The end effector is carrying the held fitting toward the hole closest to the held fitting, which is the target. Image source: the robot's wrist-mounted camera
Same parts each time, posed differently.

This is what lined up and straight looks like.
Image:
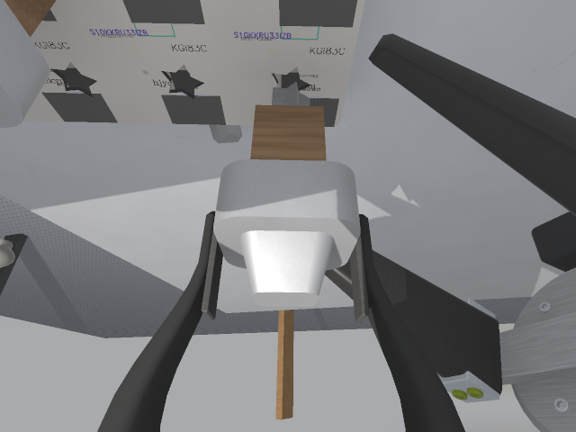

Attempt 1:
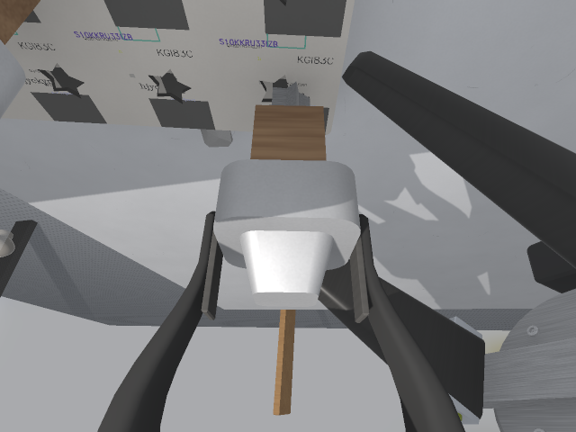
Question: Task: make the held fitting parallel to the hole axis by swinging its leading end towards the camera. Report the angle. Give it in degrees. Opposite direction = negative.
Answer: +1

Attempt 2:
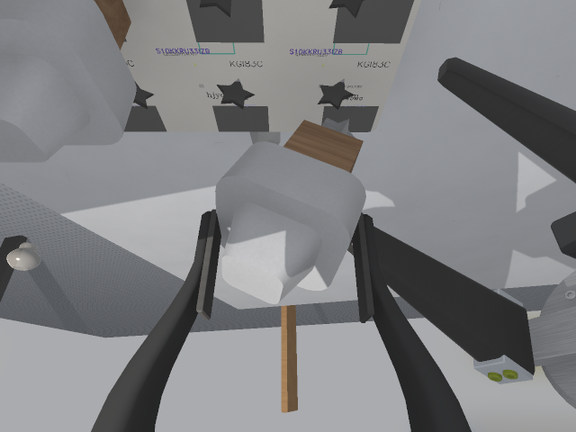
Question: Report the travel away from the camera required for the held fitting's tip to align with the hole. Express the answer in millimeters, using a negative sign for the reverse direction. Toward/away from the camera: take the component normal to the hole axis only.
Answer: -5
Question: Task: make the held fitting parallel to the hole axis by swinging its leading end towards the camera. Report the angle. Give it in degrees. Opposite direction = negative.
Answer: +21

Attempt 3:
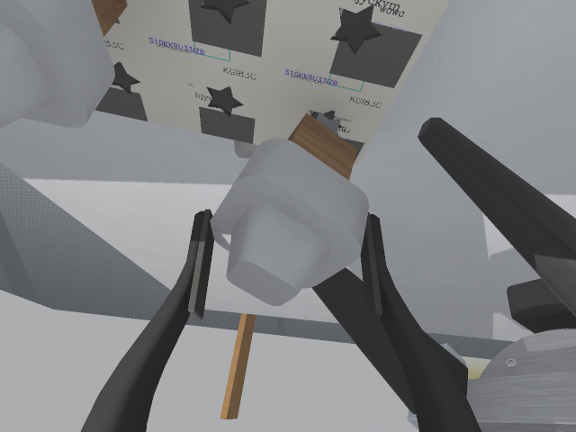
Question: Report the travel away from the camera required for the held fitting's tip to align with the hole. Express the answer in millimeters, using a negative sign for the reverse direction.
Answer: +1
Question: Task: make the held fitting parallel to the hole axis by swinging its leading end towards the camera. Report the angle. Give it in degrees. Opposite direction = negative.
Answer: +13

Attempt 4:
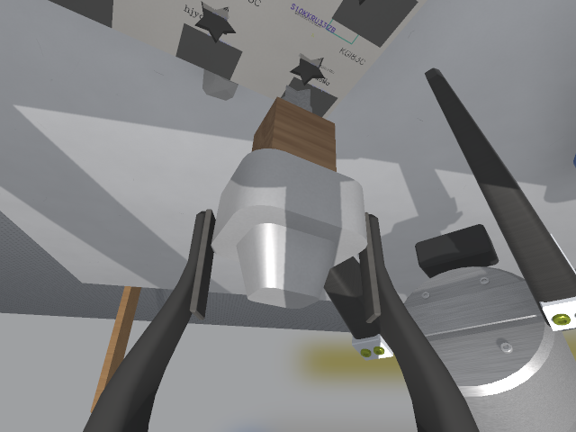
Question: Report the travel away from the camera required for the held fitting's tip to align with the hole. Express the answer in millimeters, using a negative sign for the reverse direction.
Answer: +6
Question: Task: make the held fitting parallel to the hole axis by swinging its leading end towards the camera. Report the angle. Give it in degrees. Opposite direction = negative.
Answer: +2

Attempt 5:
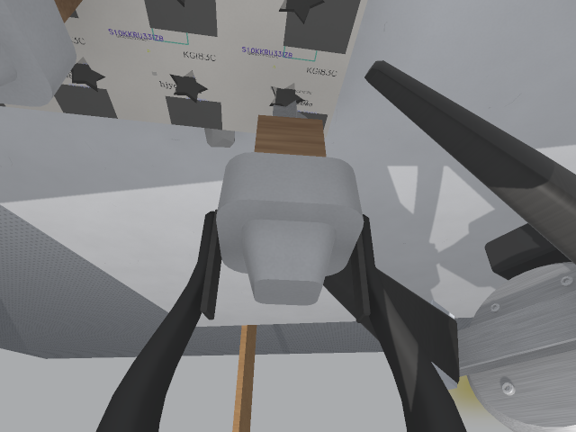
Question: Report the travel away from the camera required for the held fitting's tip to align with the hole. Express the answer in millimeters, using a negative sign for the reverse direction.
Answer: +4
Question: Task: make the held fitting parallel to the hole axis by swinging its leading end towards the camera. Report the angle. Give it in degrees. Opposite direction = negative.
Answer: +6

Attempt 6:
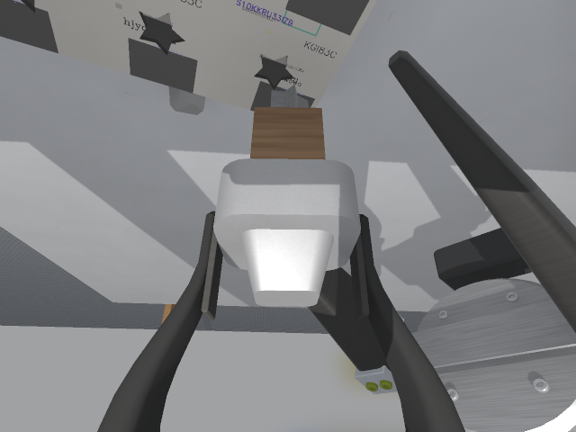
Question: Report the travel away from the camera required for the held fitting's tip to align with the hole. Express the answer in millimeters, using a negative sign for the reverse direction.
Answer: -5
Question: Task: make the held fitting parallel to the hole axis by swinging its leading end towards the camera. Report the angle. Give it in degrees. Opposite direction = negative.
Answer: +1
